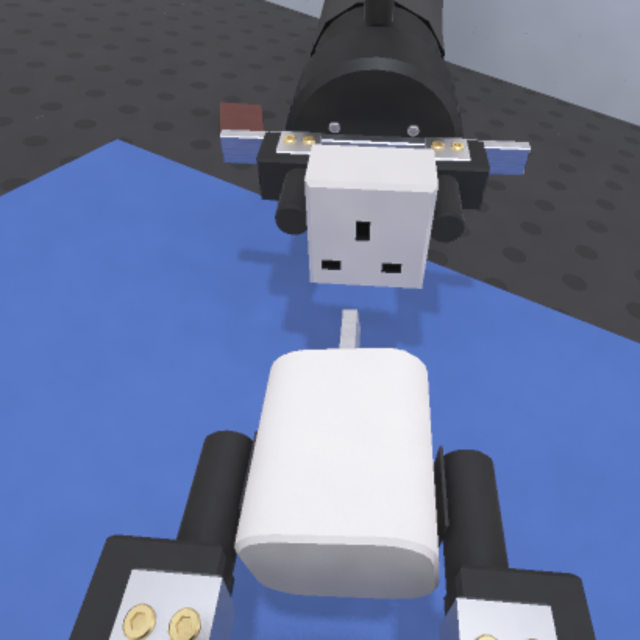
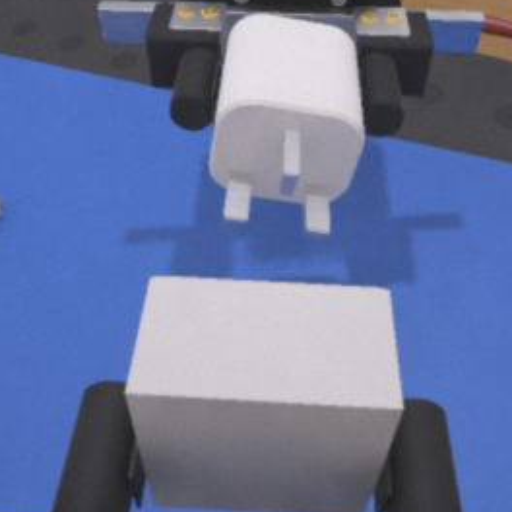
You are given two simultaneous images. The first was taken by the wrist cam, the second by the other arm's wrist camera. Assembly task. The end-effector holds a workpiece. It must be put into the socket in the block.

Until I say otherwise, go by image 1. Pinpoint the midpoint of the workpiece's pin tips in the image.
(355, 334)
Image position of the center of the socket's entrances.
(362, 247)
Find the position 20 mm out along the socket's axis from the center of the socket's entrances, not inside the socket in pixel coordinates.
(359, 288)
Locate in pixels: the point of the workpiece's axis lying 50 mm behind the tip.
(343, 512)
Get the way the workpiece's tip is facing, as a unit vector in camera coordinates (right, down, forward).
[0.07, -0.67, 0.74]
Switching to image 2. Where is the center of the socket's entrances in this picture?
(275, 354)
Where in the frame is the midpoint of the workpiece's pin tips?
(282, 205)
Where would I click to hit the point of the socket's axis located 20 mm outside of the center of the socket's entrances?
(278, 276)
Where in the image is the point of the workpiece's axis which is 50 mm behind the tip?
(286, 87)
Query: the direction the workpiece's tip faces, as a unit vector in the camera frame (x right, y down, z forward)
[-0.05, 0.67, -0.74]
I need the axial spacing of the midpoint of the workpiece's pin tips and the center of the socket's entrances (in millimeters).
40.5 mm
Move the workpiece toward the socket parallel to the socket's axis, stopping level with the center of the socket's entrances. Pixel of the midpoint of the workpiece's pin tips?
(277, 349)
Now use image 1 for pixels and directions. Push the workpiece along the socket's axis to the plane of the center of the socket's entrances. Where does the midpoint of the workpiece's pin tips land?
(361, 243)
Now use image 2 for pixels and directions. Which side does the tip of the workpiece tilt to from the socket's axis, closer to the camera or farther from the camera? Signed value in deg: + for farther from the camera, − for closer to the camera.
0
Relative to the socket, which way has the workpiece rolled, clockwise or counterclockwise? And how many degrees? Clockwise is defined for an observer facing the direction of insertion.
Counterclockwise, 8 degrees
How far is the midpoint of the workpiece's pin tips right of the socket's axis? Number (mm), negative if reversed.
0.5
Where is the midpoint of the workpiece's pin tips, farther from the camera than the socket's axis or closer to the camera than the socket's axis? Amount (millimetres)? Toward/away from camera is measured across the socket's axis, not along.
Closer, 2.0 mm
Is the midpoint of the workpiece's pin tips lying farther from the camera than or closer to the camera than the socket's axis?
Closer
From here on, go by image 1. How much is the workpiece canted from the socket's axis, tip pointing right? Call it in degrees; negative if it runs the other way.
0
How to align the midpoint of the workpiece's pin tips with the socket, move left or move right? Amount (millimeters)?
Right, 0.5 mm
